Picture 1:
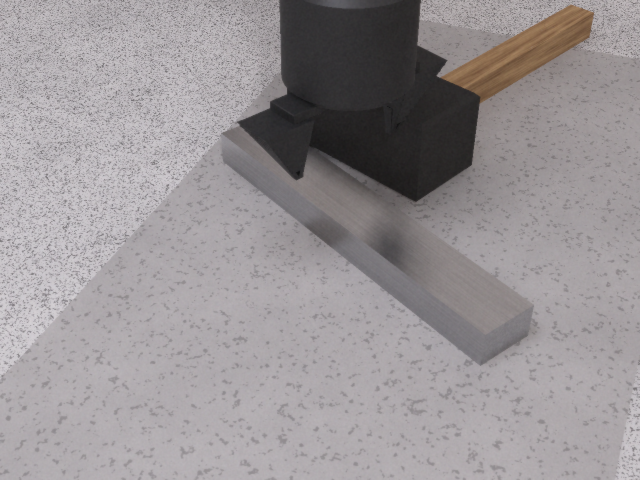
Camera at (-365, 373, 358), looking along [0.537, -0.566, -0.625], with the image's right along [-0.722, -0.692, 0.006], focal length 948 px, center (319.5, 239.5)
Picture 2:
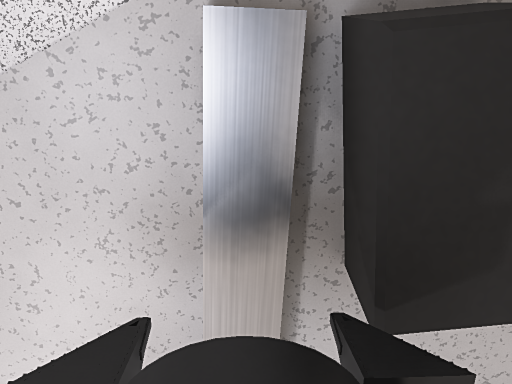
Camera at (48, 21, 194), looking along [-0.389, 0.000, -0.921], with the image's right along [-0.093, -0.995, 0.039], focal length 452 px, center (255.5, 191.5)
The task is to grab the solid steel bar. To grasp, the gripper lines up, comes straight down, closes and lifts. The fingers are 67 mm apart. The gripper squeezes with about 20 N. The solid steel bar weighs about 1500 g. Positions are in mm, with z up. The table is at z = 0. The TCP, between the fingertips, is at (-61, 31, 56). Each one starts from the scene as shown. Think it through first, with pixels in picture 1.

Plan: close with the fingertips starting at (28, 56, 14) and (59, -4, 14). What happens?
Open fingertips: (214, 169) and (250, 116)
Their height above the table: 14 mm
Way in: clear.
The fingers overlap it by 8 mm from their tips.
They meet a corner or a slope.
That's too steep for friction to hold.
Answer: It slips out as the fingers close.

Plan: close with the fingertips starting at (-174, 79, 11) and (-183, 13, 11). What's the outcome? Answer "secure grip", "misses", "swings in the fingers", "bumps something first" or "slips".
Open fingertips: (442, 349) and (531, 295)
Their height above the table: 11 mm
Way in: clear.
The fingers overlap it by 11 mm from their tips.
Width at the pads: 36 mm
Once gripped, the pads press on it head-on.
Weight: about 1500 g
Center of mass: (358, 224), 107 mm horizontally from the middle of where it's gripped
That's more twist than the pads can resist.
Answer: swings in the fingers

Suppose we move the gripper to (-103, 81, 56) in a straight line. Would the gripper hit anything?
Path of the gripper's tip: (345, 153) to (339, 223)
Height above the table: 56 mm to 56 mm
Nothing is in the way.
Answer: No.
